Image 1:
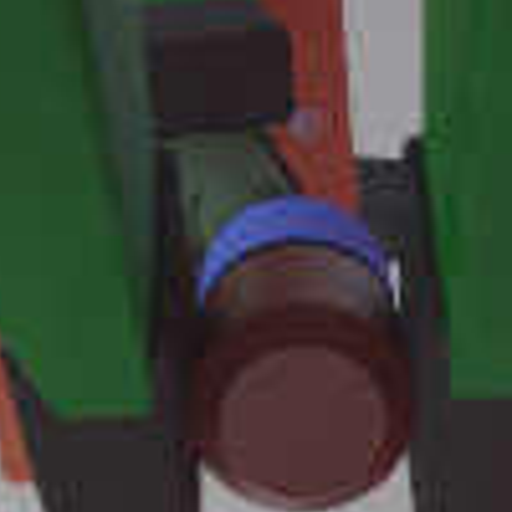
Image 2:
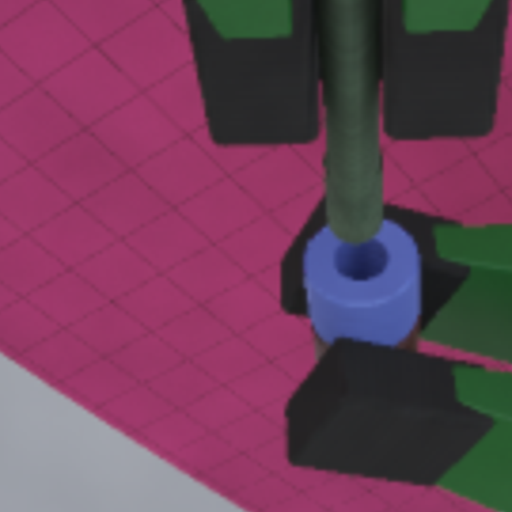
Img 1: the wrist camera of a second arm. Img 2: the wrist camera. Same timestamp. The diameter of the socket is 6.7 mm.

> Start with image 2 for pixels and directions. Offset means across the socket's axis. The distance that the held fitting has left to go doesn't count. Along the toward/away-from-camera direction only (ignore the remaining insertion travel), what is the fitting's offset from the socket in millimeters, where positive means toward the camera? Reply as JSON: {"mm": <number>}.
{"mm": 3.6}
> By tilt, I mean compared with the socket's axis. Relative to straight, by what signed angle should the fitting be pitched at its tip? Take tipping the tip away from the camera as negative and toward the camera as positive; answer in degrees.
+9°
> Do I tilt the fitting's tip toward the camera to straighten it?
Yes.
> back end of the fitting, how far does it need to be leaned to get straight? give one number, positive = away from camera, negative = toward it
+9°
